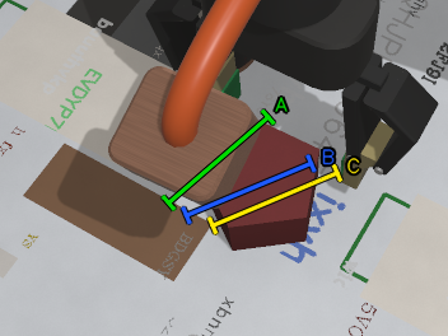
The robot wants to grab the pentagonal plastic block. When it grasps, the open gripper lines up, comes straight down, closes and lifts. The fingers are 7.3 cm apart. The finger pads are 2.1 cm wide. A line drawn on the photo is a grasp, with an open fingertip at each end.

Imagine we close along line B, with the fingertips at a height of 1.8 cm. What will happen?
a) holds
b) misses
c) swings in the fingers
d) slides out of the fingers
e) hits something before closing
e
